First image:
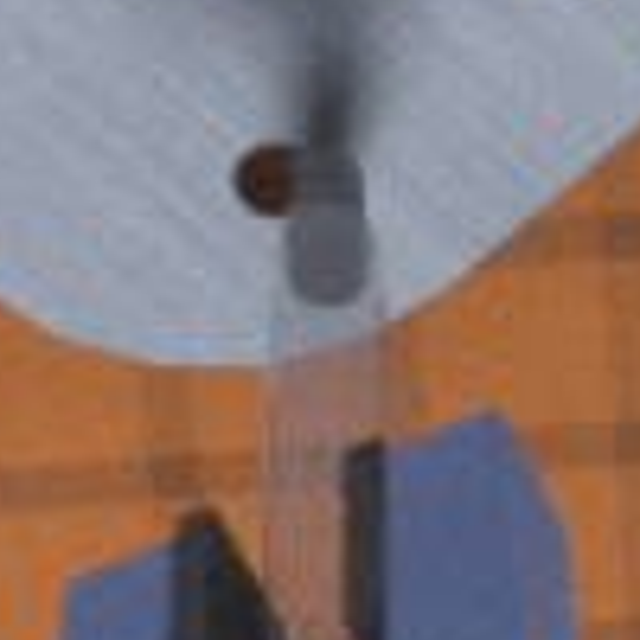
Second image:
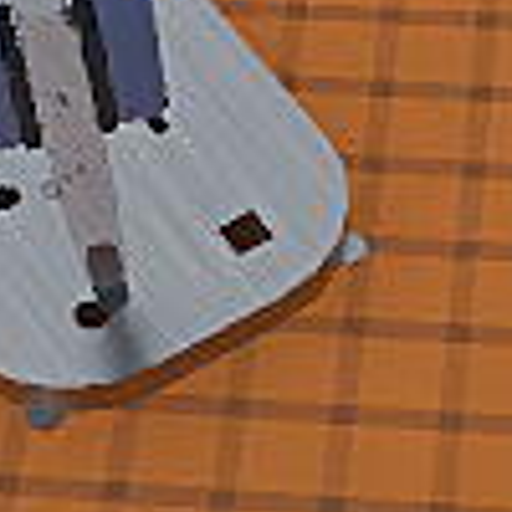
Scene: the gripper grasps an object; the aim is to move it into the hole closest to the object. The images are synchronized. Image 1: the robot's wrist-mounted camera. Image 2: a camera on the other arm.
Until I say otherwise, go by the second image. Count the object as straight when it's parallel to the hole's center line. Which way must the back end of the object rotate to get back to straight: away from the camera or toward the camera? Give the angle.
Away from the camera, 5°

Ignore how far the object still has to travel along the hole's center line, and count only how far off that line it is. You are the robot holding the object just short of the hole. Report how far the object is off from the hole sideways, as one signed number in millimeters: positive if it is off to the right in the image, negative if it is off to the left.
+3.1 mm
